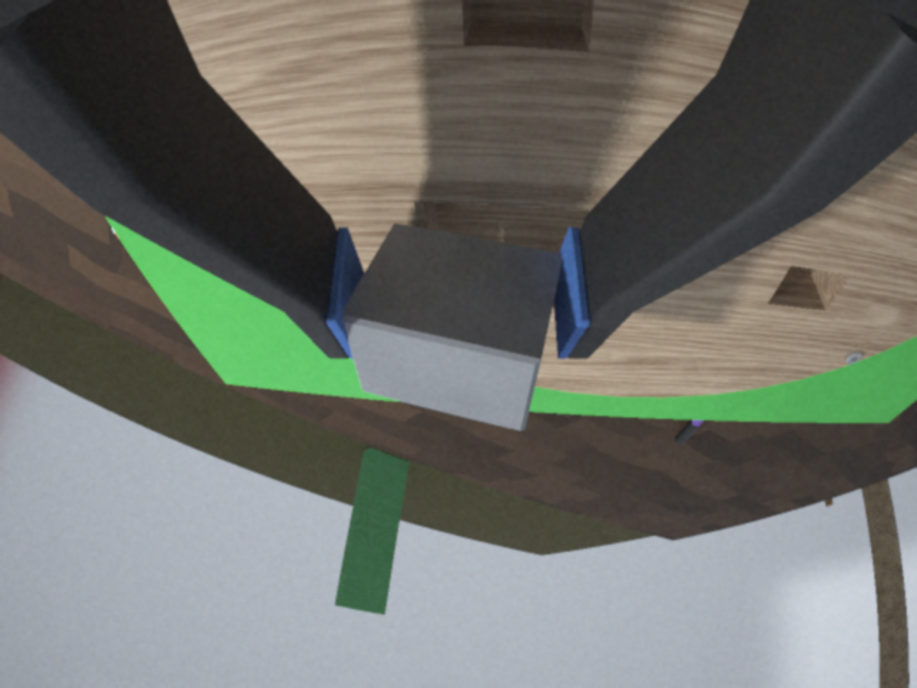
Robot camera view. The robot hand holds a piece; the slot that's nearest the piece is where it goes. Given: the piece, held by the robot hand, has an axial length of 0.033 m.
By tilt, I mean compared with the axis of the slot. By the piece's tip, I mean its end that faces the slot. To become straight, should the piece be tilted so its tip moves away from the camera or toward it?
It should be tilted so its tip moves toward the camera.
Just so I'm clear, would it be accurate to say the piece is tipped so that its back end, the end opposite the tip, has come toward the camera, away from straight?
Yes
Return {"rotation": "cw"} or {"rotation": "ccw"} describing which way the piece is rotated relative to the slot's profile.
{"rotation": "cw"}
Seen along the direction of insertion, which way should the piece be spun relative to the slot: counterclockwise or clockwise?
It should be spun counterclockwise.
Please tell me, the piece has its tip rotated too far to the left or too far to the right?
Too far to the right.
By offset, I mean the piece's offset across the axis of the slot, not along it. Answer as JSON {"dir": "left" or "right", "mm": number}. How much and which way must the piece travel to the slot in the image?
{"dir": "right", "mm": 10}
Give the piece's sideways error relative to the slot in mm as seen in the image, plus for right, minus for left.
-10 mm
